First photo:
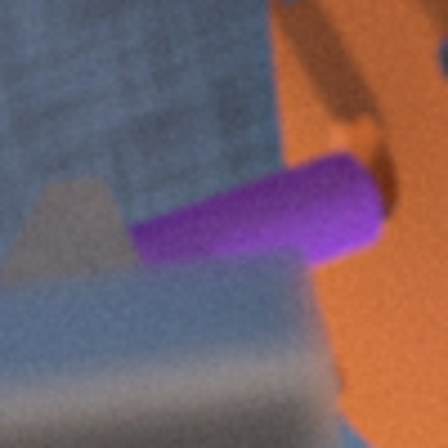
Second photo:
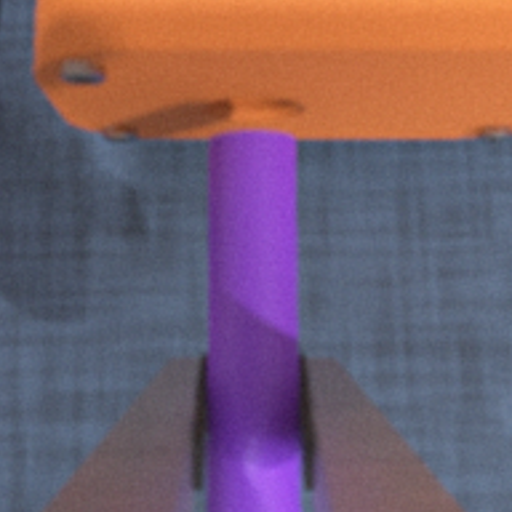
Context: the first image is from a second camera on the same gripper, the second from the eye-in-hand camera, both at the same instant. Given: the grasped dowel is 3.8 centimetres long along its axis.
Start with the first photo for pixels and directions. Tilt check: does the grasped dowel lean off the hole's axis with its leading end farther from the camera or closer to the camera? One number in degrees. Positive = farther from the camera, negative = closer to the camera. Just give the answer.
-0.1
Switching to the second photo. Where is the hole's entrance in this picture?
[253, 109]
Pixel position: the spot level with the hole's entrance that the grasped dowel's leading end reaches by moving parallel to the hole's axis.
[252, 98]
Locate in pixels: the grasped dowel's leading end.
[252, 140]
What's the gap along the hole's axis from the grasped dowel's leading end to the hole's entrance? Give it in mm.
4.4 mm
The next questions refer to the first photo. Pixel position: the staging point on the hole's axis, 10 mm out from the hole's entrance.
[270, 198]
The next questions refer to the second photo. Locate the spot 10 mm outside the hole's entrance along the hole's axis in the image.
[254, 201]
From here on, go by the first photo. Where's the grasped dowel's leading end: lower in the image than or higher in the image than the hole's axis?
lower
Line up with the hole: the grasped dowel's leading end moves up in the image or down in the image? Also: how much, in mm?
2.4 mm up
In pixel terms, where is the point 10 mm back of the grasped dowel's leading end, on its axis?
[255, 233]
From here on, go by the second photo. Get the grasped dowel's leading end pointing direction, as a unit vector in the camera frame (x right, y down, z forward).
[-0.01, -0.98, 0.22]
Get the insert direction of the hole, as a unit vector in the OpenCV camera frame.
[0.00, -0.98, 0.22]
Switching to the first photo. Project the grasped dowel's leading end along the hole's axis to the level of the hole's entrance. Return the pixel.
[395, 181]
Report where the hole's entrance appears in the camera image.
[364, 164]
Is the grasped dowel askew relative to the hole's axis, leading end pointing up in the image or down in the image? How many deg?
0.2° up
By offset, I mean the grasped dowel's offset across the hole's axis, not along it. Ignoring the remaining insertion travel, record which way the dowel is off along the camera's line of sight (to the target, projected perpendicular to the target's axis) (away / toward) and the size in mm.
Toward, 4.5 mm
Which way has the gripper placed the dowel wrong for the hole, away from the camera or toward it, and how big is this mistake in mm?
Toward the camera, 4.5 mm.
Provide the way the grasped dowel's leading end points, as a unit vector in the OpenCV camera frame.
[0.90, -0.33, 0.29]
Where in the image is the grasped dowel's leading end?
[353, 196]
